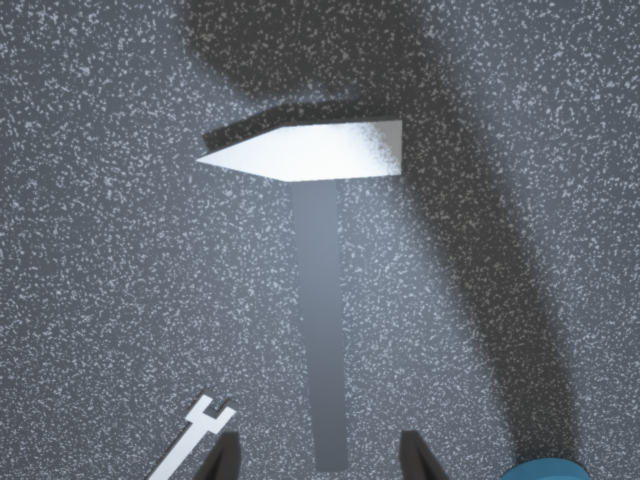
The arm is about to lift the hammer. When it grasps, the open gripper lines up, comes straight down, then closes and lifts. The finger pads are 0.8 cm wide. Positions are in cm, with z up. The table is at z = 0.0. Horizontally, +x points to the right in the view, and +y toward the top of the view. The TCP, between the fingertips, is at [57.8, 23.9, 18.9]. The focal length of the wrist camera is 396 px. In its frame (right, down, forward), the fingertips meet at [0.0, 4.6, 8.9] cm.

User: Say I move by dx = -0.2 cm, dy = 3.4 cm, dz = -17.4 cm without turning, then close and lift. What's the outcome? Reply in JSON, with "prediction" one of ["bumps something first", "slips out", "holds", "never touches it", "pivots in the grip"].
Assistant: {"prediction": "bumps something first"}
